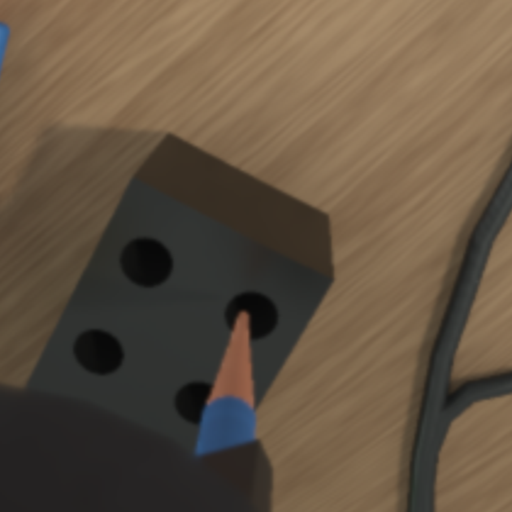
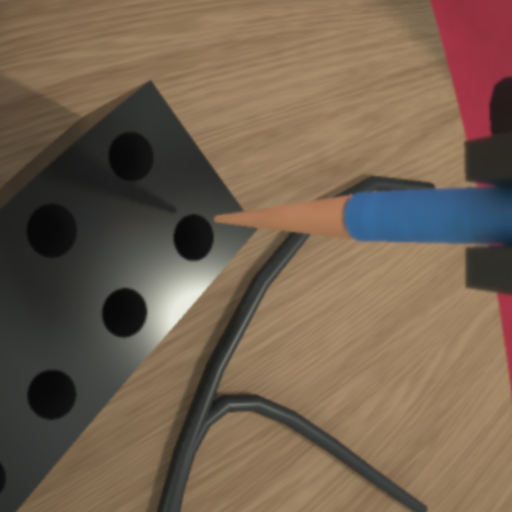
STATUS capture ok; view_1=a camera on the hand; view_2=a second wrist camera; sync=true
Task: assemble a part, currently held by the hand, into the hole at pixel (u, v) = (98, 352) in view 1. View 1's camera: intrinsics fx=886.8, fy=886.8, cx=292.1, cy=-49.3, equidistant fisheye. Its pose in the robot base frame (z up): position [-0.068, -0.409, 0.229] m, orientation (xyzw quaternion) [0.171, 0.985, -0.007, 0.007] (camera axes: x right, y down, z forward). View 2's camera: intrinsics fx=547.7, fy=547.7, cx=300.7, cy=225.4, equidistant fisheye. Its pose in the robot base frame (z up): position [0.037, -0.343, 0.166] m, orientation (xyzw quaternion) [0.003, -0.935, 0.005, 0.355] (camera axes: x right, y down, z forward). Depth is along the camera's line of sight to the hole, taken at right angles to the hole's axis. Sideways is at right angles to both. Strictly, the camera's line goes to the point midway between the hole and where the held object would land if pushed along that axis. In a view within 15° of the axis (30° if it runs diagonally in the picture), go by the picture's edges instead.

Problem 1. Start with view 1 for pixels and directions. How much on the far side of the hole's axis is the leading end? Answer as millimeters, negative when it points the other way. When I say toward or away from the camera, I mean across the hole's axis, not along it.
-25.4
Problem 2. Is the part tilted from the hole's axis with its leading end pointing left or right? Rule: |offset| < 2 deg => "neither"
neither
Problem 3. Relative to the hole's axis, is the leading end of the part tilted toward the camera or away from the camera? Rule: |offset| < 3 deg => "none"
none
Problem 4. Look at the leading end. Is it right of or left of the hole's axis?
Right
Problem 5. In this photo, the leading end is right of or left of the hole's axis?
Right
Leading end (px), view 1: [243, 315]
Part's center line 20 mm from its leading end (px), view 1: [237, 356]
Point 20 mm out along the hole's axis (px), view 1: [76, 392]
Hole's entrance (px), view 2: [52, 230]
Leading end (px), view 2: [216, 219]
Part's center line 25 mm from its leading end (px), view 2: [288, 217]
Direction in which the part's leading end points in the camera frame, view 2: [-0.68, 0.00, 0.74]
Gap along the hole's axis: 9.7 mm
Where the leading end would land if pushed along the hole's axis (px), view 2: [195, 219]
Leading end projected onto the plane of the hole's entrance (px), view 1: [246, 297]
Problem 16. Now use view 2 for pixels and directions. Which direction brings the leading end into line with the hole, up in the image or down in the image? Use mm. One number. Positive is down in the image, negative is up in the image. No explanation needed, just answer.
+1.9
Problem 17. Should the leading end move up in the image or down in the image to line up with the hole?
Down
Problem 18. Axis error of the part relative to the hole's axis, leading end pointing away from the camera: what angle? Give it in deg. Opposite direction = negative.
-1
